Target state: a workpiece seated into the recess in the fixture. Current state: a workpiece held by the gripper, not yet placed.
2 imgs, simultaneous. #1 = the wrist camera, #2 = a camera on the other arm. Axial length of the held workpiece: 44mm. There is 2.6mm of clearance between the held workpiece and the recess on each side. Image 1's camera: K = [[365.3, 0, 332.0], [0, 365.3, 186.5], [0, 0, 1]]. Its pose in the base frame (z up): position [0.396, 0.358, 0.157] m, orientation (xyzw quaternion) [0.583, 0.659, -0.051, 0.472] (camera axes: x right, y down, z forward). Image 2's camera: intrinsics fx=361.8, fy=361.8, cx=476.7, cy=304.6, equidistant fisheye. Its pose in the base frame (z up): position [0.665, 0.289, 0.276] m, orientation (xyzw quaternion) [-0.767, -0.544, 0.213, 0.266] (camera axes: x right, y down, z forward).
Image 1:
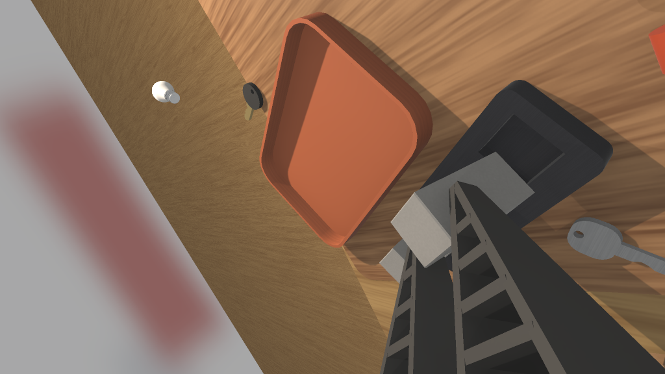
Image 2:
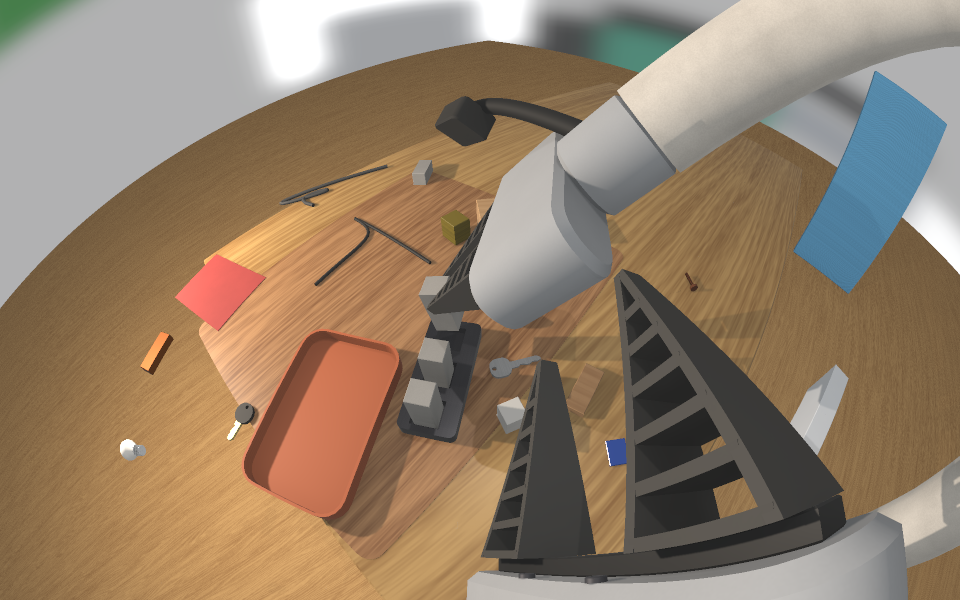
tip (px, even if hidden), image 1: (498, 186)
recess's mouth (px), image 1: (518, 152)
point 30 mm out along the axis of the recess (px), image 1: (485, 187)
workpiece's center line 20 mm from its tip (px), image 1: (466, 205)
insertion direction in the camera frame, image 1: [0.68, -0.48, 0.55]
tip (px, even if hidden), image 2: (450, 321)
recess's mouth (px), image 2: (449, 338)
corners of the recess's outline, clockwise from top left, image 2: (439, 325), (466, 328), (460, 351), (432, 347)
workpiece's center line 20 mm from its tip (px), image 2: (443, 306)
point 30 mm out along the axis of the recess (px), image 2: (446, 317)
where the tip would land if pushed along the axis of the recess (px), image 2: (453, 338)
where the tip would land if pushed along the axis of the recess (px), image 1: (524, 157)
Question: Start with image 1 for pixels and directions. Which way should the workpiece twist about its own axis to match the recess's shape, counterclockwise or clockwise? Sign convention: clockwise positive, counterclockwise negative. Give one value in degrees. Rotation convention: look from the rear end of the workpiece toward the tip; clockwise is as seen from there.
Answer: 0
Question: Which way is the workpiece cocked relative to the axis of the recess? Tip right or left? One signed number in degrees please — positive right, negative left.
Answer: +11
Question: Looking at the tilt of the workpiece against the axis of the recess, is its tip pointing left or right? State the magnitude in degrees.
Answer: 11 deg right
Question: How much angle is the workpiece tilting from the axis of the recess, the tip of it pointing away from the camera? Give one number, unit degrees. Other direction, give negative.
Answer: +1
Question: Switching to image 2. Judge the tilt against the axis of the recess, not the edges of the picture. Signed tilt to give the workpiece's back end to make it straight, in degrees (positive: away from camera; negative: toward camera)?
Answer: -4°
